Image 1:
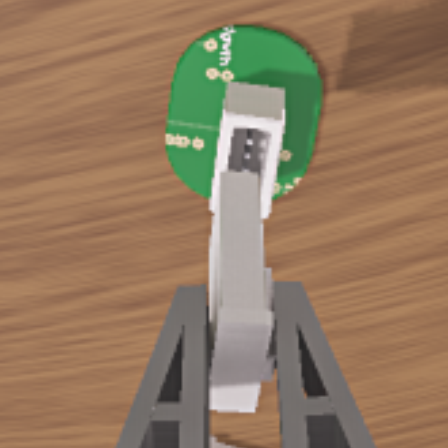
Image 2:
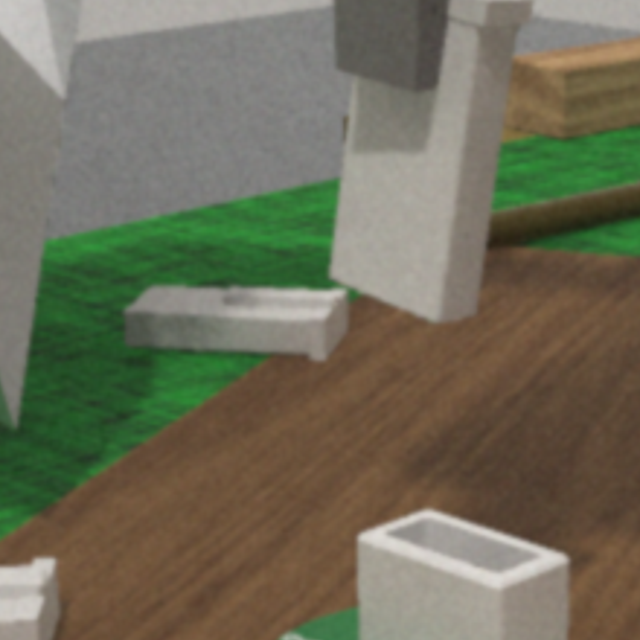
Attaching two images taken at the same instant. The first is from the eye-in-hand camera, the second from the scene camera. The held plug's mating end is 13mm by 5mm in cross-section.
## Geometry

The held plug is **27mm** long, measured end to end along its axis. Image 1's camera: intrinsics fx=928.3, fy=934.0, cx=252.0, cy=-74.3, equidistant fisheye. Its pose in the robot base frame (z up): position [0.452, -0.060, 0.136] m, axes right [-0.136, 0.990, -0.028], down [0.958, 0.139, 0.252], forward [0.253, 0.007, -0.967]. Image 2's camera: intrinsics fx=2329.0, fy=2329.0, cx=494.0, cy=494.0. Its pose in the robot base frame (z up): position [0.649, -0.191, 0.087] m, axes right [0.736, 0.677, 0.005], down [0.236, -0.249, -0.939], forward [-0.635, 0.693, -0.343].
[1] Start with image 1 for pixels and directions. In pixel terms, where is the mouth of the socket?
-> (246, 168)
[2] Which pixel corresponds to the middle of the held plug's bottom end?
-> (234, 210)
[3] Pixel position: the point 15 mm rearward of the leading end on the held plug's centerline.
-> (235, 292)
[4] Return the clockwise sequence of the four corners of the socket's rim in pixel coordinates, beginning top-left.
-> (233, 125), (272, 130), (259, 209), (221, 204)
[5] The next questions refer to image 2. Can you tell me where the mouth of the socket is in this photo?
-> (462, 544)
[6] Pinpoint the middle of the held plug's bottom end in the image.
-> (401, 298)
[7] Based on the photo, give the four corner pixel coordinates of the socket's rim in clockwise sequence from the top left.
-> (381, 533), (428, 516), (544, 555), (498, 574)
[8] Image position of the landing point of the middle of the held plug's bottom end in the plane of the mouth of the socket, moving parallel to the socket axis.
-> (403, 533)
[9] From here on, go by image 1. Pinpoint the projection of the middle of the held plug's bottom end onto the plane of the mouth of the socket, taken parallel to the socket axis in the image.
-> (240, 134)
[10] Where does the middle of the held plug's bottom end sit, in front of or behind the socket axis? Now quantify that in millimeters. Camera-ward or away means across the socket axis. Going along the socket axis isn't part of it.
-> 5.6 mm in front
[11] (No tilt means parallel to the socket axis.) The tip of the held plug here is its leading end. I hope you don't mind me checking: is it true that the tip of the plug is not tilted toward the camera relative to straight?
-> No
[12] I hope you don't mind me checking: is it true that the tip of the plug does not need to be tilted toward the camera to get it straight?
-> Yes
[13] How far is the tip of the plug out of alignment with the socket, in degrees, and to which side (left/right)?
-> 4 degrees, left
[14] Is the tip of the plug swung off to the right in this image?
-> No.
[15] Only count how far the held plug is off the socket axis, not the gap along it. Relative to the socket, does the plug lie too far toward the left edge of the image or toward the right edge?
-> It lies too far toward the left edge.
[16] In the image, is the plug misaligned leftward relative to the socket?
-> Yes
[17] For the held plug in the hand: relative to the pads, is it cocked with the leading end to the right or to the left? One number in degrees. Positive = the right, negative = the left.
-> 0
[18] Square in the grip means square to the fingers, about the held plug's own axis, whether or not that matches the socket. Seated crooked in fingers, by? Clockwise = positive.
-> +9°
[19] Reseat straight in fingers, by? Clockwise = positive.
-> -9°
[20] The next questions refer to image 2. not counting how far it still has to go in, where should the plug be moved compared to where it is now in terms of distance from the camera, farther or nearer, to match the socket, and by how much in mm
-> nearer, 2.7 mm
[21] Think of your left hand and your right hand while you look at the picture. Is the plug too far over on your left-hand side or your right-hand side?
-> It's too far over on the left-hand side.
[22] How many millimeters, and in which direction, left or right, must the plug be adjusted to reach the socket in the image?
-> 5.1 mm, right
